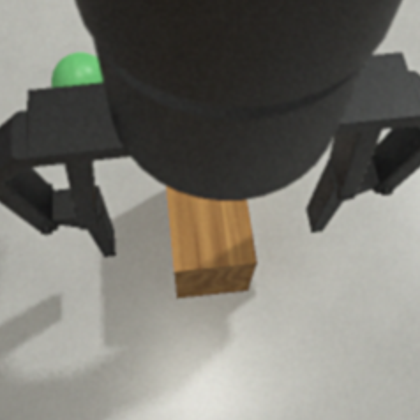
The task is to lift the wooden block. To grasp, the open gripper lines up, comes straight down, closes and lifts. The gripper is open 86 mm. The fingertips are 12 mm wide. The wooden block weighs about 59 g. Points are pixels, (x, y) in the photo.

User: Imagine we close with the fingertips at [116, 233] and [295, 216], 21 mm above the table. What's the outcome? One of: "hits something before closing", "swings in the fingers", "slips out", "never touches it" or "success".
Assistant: success
